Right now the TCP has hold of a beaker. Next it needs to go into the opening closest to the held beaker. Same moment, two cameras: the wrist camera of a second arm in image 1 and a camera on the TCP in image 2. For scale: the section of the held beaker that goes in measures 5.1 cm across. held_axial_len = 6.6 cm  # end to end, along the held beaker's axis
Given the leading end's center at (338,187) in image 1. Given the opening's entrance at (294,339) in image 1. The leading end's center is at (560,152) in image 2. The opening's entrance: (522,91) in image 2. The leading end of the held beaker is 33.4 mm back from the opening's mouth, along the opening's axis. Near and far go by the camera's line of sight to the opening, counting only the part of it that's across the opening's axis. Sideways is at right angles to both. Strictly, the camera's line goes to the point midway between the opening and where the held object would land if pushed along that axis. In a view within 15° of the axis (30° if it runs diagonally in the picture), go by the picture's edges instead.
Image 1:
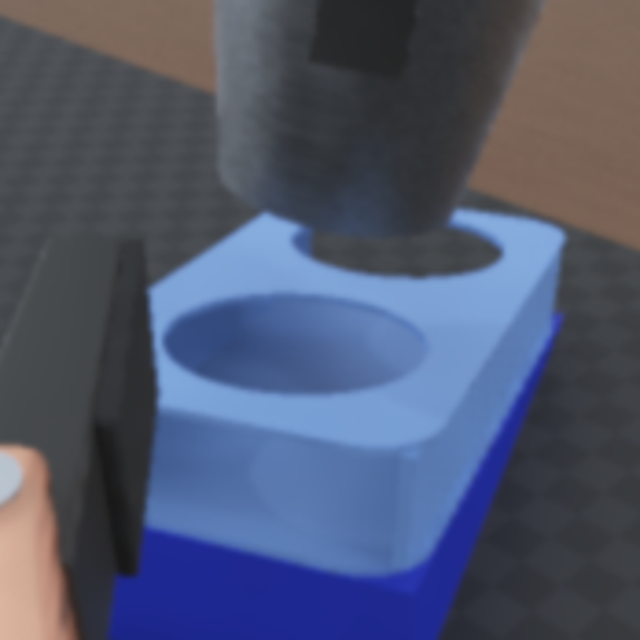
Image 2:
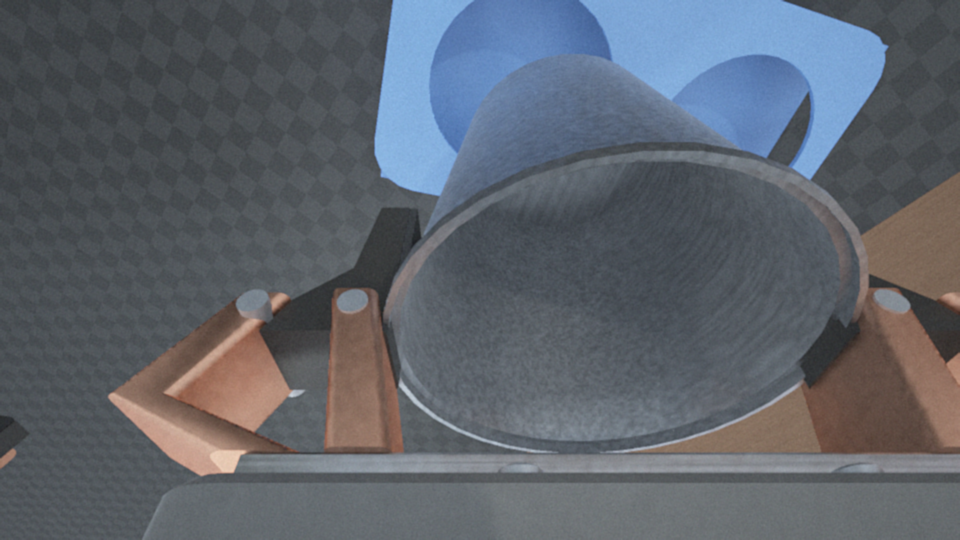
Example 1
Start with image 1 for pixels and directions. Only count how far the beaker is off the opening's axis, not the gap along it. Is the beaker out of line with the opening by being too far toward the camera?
No
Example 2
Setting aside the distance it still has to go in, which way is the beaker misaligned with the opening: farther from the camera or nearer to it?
Farther
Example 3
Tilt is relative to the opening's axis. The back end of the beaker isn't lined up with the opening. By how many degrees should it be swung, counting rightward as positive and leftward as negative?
-7.4°
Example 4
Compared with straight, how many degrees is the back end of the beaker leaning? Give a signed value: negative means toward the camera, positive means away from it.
-5.6°
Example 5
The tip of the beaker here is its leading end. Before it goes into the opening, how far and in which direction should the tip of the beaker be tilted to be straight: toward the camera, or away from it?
5.6° toward the camera
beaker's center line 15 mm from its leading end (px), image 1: (350,119)
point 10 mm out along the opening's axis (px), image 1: (296,296)
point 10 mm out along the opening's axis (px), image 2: (527,100)
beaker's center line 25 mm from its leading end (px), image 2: (574,207)
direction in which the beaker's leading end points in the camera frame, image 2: [0.00, -0.68, 0.73]
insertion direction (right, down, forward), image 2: [-0.09, -0.58, 0.81]
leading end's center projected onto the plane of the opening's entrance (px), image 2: (538,114)
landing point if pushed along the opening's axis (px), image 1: (330,332)
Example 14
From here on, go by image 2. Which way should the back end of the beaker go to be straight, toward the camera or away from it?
Toward the camera, by 3.9°.
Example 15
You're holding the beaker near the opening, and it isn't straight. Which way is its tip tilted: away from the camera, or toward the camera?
toward
